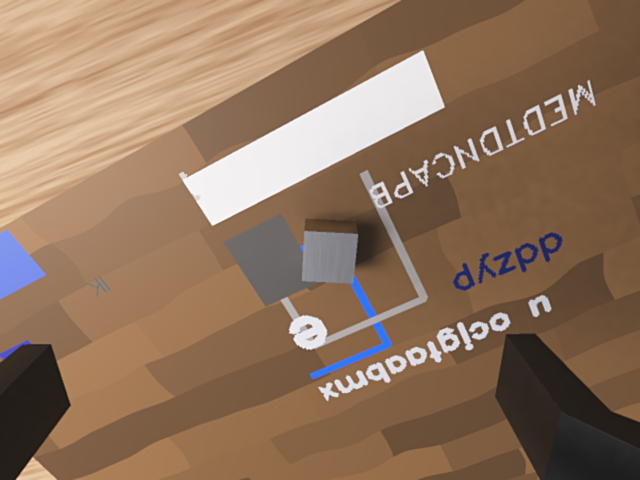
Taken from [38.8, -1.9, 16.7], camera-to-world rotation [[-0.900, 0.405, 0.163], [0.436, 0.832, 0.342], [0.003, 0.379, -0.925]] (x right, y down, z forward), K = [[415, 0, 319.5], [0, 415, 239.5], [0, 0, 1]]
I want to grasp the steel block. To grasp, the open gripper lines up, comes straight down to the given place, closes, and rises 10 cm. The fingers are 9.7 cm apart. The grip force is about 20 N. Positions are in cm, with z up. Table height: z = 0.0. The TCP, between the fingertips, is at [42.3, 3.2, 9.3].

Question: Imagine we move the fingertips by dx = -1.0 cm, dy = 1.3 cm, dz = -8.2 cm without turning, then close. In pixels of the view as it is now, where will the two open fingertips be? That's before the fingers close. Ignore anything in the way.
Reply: [214, 253] and [450, 247]

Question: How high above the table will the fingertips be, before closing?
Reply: 1.1 cm

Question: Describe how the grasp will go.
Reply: It's held firmly, and lifts cleanly.

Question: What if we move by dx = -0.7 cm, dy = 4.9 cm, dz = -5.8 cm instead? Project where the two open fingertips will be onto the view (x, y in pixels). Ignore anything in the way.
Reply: [242, 357] and [492, 351]

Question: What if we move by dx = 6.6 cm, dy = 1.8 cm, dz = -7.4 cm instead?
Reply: [64, 342] and [291, 337]

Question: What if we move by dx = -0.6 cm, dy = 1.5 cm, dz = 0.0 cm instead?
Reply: [124, 410] and [543, 401]
